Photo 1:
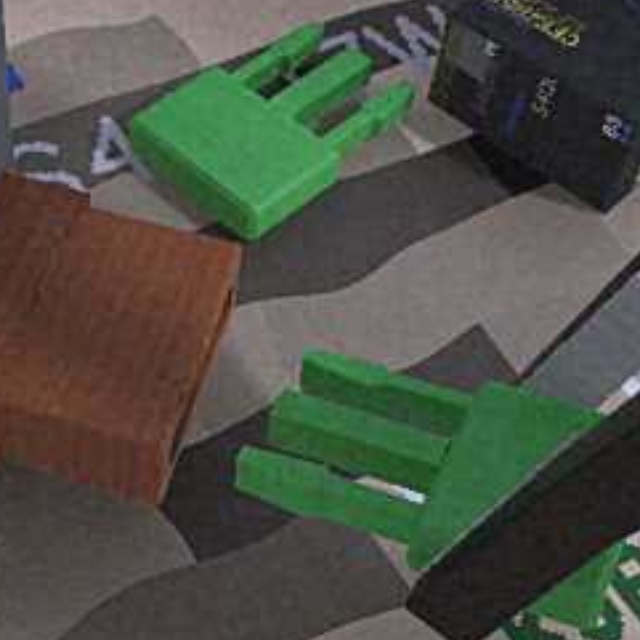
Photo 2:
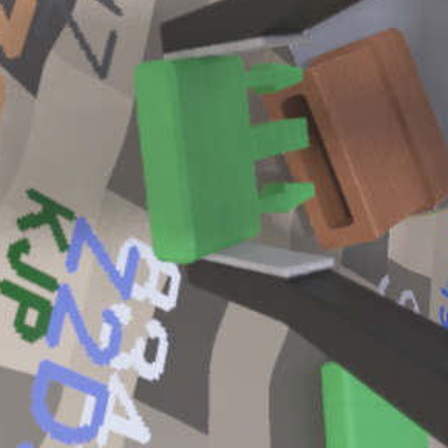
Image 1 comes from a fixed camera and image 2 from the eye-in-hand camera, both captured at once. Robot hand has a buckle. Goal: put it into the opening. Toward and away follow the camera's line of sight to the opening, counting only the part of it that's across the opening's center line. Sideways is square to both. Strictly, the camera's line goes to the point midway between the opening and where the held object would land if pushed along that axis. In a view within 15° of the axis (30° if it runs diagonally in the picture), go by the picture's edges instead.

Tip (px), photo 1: (273, 415)
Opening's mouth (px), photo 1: (202, 372)
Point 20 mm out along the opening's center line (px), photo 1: (335, 410)
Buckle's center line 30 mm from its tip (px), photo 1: (490, 483)
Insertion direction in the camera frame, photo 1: [-0.94, -0.26, 0.23]
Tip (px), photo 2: (296, 132)
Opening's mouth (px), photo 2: (316, 162)
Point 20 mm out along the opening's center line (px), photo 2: (266, 190)
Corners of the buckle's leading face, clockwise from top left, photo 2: (277, 69), (301, 66), (315, 196), (290, 196)
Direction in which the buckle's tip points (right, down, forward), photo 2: [0.57, -0.11, 0.82]
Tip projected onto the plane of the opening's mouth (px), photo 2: (327, 117)
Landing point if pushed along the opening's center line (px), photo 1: (186, 390)
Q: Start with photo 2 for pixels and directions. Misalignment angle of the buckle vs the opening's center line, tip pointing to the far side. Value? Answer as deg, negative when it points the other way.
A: 8.3
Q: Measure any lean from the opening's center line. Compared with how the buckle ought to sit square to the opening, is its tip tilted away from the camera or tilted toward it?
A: Away from the camera
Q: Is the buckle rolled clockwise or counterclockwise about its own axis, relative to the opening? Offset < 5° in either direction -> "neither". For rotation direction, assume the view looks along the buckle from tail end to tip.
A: Clockwise
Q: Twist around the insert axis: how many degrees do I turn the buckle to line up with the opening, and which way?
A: 13.2°, counterclockwise
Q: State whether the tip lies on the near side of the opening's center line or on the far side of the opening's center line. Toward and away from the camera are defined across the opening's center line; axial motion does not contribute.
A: Near side
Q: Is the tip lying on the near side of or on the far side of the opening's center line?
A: Near side
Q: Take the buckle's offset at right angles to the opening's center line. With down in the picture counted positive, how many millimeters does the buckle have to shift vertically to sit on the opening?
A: 8 mm
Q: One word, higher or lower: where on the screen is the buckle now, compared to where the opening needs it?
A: higher
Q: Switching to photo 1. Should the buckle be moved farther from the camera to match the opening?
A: Yes
